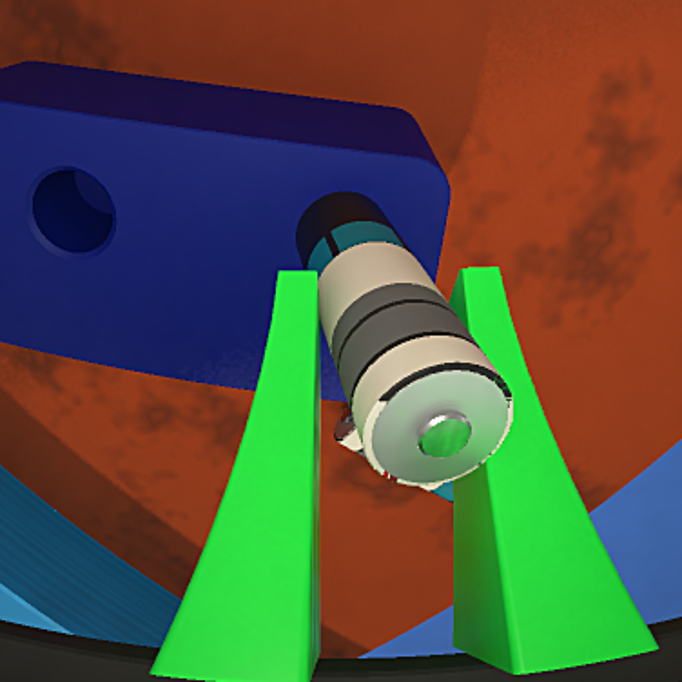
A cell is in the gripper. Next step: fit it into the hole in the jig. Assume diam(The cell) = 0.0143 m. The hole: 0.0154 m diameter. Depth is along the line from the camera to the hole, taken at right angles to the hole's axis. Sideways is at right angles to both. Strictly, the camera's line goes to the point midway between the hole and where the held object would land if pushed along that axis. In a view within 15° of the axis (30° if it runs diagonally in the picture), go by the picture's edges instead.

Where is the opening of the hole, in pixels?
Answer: [69, 214]
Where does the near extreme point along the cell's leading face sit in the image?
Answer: [365, 195]
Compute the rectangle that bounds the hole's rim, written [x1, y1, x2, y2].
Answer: [30, 171, 111, 255]
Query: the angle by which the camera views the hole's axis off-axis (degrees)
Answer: 29°
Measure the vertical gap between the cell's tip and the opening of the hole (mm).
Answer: 8.1 mm
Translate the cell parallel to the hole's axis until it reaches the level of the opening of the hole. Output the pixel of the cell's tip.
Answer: [341, 217]
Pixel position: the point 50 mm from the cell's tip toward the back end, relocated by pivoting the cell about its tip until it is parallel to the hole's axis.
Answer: [343, 431]
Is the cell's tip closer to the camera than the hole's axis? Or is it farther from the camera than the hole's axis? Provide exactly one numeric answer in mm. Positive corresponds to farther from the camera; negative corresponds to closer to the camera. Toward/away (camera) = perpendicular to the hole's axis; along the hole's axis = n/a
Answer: -24.3
